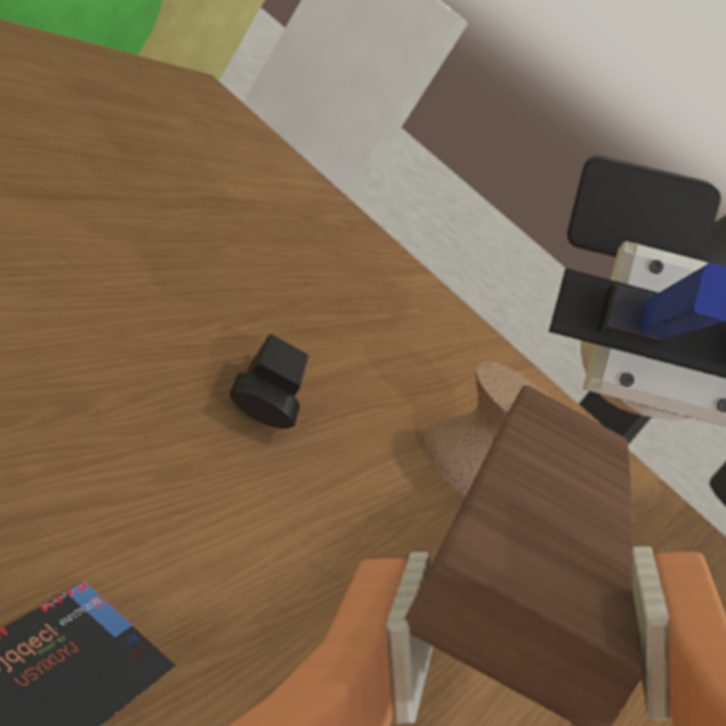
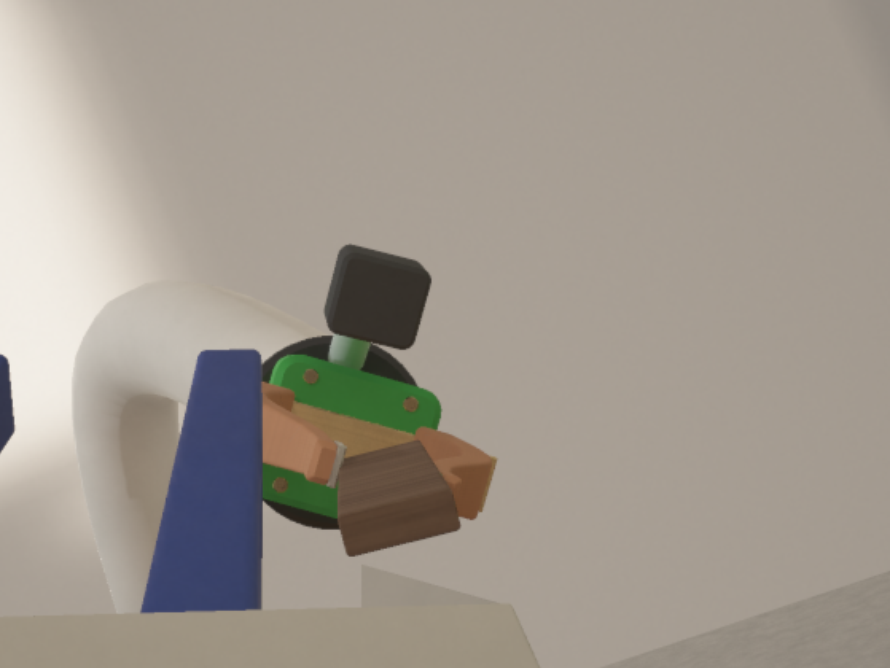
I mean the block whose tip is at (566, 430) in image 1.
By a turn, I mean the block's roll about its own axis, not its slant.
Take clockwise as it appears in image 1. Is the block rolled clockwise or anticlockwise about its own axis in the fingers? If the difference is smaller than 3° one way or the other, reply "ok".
Clockwise
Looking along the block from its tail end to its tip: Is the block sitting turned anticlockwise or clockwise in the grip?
Clockwise
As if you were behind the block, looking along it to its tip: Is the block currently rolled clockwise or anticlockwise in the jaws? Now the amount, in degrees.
Clockwise, 30°
